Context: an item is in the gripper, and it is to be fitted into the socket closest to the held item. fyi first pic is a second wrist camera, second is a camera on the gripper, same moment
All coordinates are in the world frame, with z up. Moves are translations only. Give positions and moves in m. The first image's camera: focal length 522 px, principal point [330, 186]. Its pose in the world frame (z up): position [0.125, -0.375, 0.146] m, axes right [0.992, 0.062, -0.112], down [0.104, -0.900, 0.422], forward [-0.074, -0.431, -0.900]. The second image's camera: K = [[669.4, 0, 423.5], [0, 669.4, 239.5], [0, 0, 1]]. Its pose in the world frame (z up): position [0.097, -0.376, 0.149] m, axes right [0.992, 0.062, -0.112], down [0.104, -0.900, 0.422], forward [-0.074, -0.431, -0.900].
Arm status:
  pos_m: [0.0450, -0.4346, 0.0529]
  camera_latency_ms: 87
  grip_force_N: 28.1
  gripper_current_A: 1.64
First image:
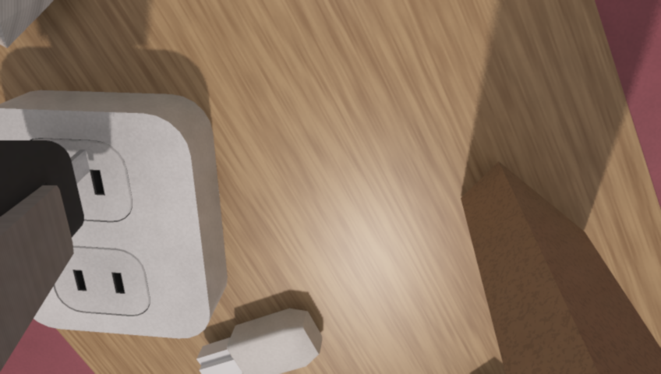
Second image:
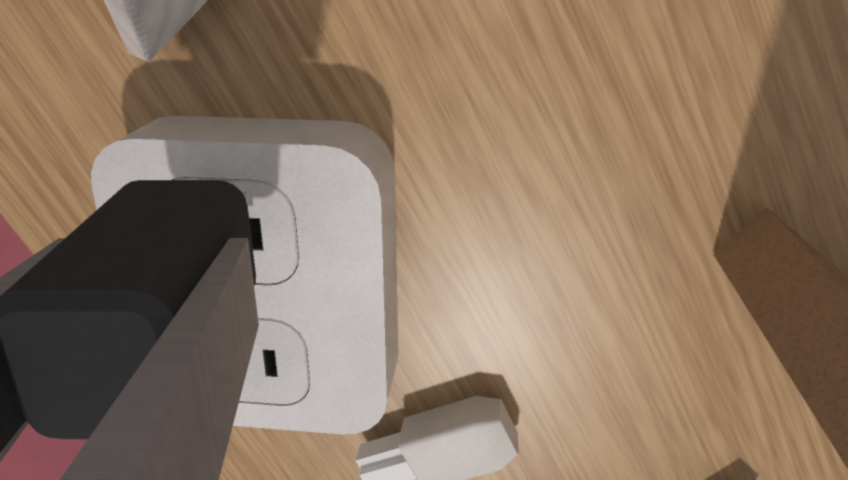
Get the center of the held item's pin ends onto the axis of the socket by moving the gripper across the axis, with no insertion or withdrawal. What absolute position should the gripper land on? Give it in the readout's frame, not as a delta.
[0.0459, -0.4425, 0.0529]
